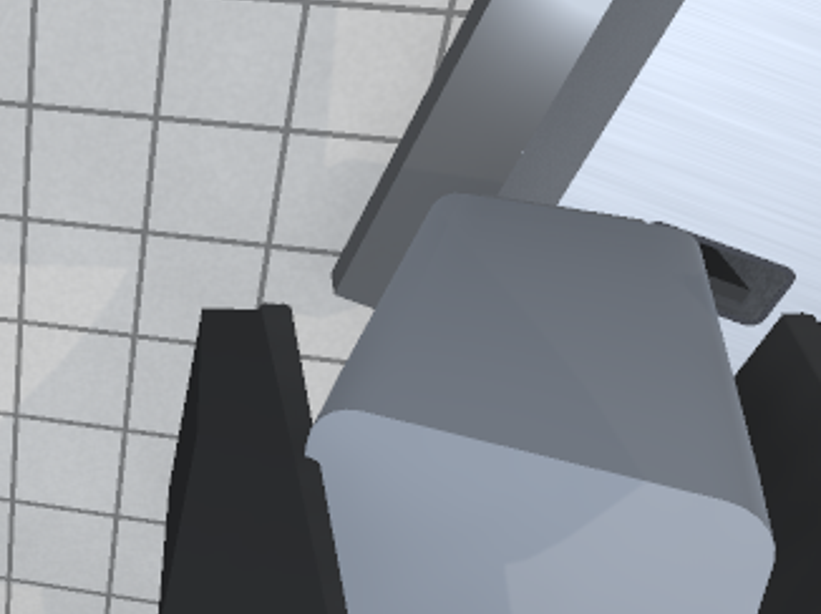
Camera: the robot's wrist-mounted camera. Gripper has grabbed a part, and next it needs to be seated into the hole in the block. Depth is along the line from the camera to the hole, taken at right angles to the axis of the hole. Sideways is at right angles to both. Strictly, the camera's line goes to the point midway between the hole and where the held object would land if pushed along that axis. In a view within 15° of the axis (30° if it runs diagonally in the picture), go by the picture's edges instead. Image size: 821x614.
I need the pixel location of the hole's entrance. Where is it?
(704, 274)

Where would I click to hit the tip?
(556, 232)

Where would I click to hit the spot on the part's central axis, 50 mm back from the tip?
(509, 541)

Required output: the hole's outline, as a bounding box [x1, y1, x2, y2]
[620, 225, 791, 322]

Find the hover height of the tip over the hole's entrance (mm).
10.0 mm

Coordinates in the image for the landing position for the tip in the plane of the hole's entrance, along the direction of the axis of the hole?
(528, 183)

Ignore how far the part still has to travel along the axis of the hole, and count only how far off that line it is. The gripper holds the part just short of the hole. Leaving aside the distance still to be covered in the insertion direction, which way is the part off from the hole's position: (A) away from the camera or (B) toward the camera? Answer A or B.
B

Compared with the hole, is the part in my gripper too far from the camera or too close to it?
It's too close to the camera.

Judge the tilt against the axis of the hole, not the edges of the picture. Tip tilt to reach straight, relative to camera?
17.1° toward the camera.

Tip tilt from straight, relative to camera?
17.1° away from the camera.

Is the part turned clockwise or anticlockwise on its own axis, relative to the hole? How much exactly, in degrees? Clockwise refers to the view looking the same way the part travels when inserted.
Anticlockwise, 16.9°

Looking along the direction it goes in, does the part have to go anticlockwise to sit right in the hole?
No

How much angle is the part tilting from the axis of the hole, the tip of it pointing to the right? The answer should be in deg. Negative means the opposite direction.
+7.2
